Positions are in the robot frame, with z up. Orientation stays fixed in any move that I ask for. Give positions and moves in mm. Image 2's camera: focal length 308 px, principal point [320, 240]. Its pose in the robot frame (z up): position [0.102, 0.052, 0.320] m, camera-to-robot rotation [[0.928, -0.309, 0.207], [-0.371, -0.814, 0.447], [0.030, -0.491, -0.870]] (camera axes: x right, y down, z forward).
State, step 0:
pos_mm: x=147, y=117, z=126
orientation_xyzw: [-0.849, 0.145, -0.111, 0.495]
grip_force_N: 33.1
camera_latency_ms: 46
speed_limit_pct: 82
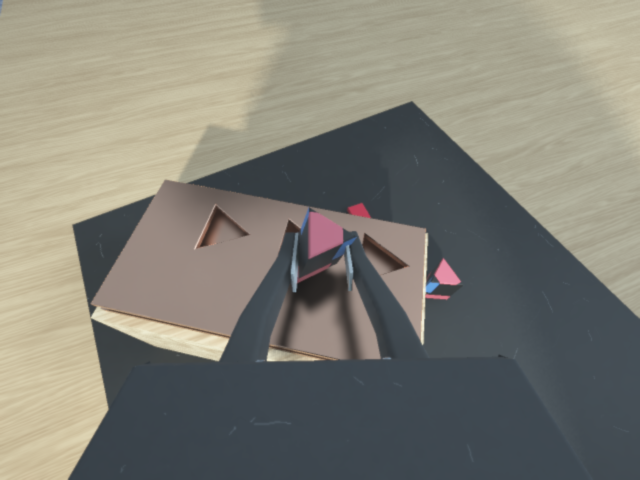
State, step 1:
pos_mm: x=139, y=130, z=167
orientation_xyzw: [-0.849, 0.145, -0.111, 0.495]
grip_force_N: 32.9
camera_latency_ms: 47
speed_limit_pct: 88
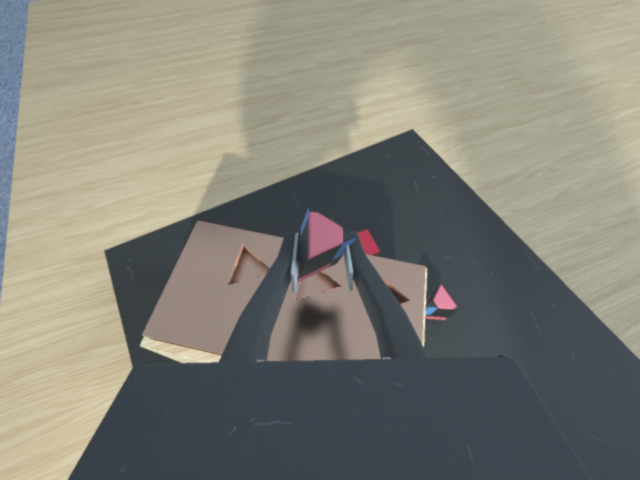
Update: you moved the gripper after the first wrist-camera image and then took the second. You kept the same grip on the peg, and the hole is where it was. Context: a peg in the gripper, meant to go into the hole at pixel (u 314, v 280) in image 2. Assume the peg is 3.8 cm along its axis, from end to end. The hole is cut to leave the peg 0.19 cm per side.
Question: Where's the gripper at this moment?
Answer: x=139, y=130, z=167
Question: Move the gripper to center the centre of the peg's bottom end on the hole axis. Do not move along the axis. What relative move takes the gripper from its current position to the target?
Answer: x=6, y=7, z=0
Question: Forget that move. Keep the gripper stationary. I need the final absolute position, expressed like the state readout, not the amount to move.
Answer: x=139, y=130, z=167
